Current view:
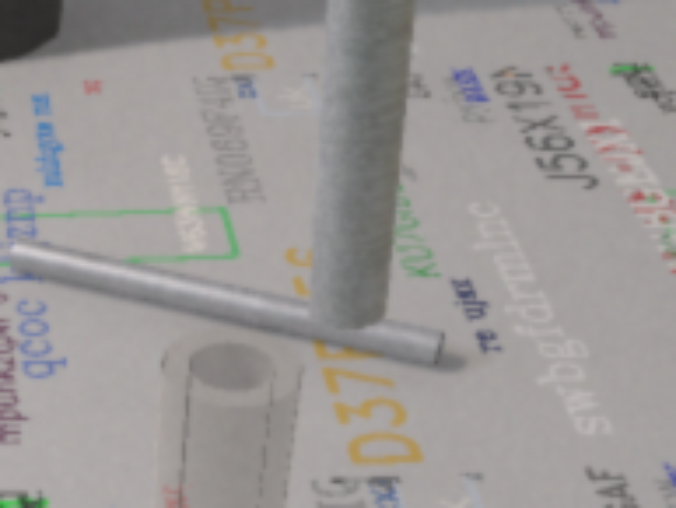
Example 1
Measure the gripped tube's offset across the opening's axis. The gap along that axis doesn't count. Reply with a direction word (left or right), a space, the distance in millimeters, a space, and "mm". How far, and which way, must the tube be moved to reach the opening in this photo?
left 10.7 mm
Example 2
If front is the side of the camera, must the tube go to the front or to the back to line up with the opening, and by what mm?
To the back, 3.8 mm.
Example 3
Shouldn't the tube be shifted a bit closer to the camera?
No
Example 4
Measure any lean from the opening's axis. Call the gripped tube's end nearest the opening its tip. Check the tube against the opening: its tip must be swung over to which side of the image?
Left
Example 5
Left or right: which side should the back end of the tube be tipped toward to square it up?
Right
